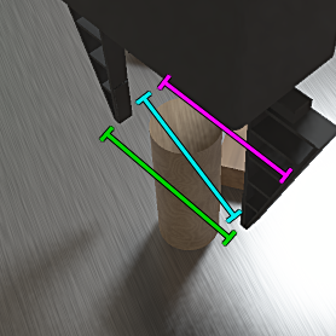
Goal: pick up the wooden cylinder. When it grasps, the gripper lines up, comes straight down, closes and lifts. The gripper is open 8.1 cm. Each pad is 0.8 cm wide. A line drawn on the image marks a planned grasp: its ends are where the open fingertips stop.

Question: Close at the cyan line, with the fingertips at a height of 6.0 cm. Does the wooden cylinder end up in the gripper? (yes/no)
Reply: yes
